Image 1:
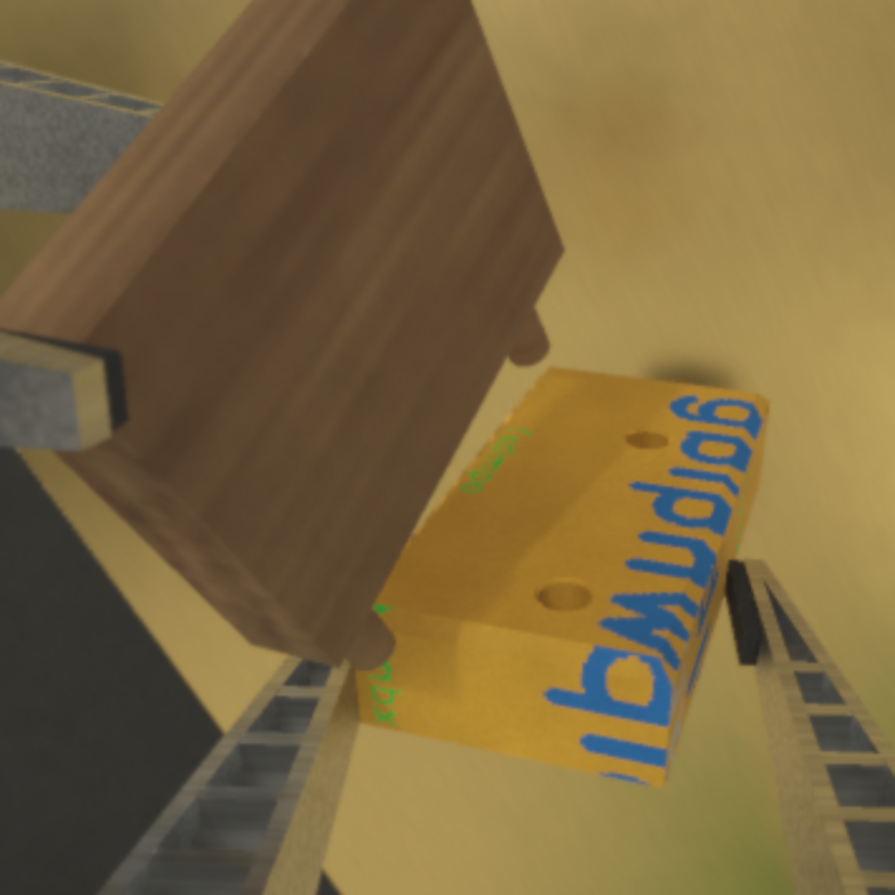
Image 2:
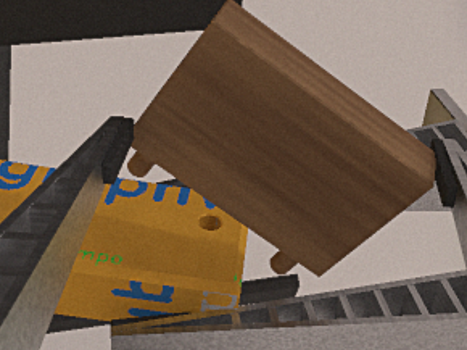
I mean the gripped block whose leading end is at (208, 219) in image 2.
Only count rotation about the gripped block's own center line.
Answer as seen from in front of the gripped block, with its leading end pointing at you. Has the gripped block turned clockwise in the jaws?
no

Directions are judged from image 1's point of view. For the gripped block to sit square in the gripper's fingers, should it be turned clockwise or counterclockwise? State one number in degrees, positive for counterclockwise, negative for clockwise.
14

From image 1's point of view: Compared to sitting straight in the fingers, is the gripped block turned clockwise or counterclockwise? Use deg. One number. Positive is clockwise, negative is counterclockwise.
14
